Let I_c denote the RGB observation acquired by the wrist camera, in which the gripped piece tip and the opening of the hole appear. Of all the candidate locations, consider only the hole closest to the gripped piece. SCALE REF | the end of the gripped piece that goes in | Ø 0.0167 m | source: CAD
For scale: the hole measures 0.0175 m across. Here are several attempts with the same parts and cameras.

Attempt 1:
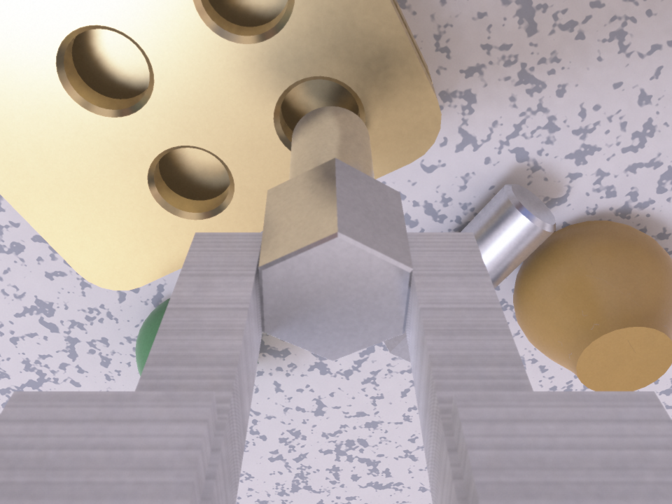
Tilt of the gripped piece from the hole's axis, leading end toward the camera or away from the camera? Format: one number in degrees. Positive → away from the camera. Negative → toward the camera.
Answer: -1
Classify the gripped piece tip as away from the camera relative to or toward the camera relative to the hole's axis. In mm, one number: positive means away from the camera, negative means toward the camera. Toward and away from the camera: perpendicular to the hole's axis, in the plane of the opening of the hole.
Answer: 3.2
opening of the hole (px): [319, 120]

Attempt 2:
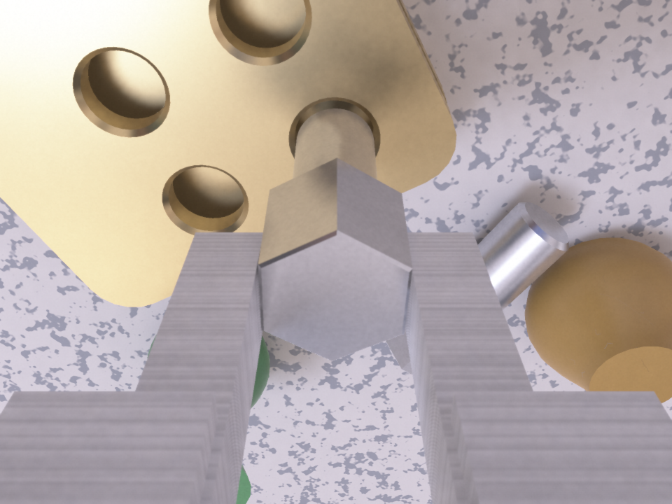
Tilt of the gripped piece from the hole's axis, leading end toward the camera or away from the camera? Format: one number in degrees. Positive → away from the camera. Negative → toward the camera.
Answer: 0
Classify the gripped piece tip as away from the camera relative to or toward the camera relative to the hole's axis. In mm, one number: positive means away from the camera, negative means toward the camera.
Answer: 0.2
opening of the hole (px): [334, 140]

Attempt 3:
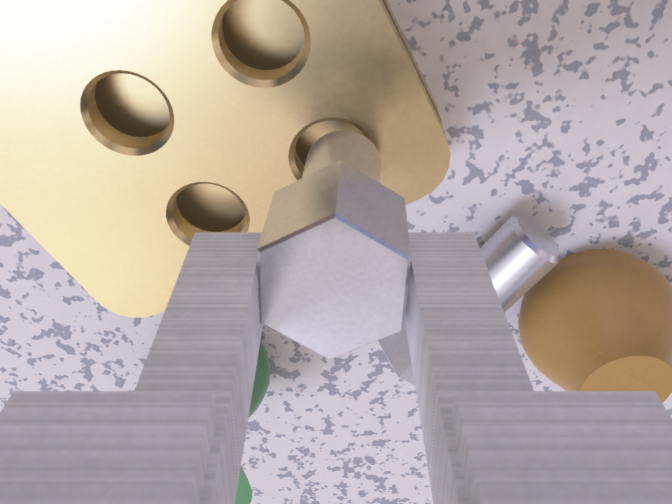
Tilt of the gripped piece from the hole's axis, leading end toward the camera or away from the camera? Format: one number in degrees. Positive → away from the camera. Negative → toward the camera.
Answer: 8
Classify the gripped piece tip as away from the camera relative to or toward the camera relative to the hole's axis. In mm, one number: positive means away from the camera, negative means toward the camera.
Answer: 0.2
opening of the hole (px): [332, 158]

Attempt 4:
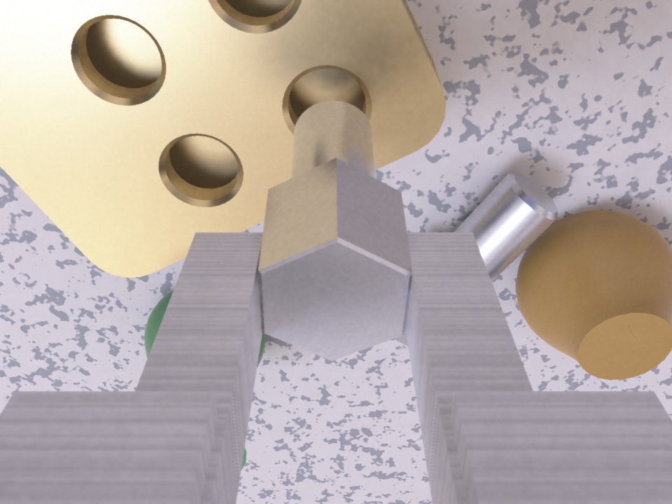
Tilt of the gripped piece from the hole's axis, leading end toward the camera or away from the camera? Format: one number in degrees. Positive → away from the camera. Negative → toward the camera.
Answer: -3
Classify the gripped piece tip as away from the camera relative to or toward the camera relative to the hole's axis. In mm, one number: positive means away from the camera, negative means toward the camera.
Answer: 2.1
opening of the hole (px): [327, 108]

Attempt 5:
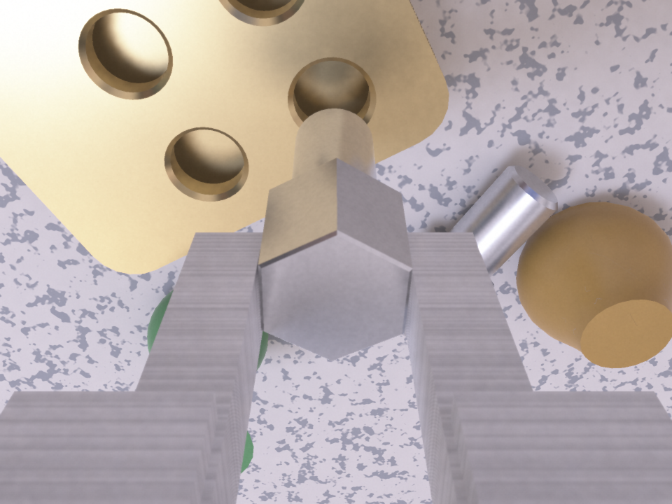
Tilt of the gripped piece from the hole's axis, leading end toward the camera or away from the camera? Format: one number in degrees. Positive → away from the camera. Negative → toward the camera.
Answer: -1
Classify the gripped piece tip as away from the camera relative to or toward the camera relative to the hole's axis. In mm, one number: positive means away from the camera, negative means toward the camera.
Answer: 5.0
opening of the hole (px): [332, 100]

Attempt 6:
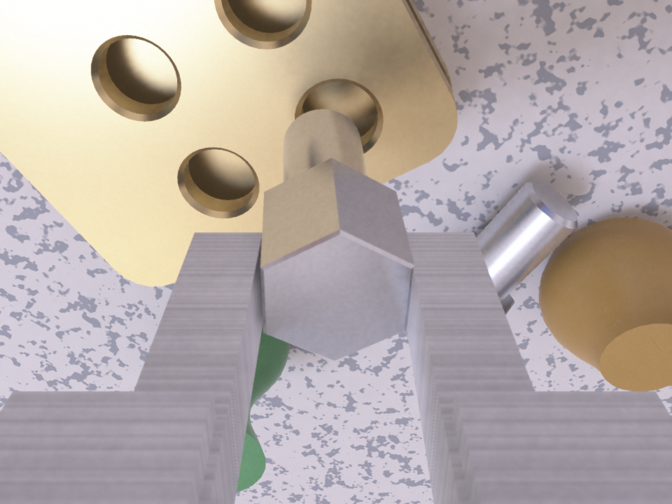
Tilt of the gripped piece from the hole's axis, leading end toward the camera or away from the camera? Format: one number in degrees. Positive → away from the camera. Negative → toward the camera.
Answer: 1
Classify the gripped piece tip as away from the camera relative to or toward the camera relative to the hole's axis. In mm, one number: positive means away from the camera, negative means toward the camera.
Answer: 1.9
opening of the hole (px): [338, 121]

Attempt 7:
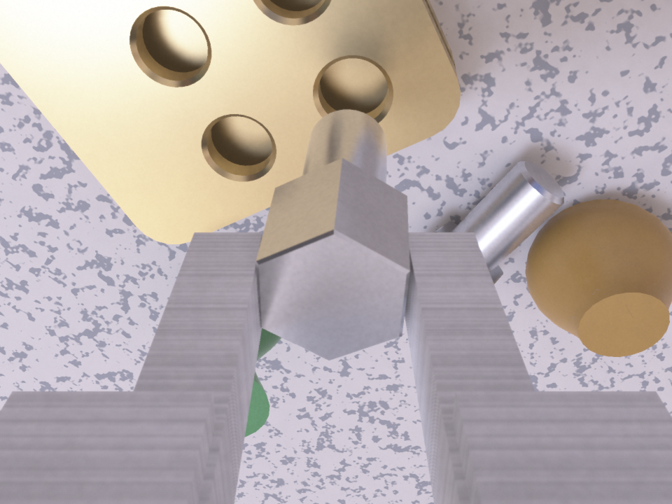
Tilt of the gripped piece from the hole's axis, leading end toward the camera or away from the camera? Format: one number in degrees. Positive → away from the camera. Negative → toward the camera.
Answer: 0
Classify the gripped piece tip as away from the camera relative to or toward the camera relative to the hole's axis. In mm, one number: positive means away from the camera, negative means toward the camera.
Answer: 0.0
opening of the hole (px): [352, 94]

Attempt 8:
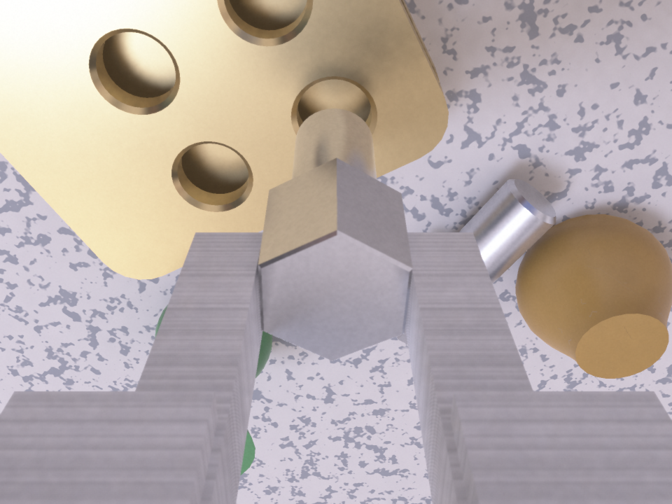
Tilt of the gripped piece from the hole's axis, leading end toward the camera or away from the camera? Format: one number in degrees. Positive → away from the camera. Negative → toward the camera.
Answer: 0
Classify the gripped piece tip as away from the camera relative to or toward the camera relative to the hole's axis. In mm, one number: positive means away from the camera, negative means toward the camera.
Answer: 0.0
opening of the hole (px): [334, 117]
